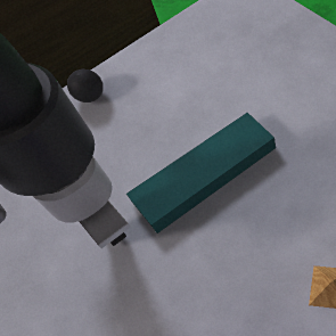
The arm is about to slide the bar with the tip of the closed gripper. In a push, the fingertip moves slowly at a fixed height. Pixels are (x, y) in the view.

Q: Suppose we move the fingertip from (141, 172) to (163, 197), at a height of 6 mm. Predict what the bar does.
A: It slides, and turns counterclockwise by about 20° (seen from above).
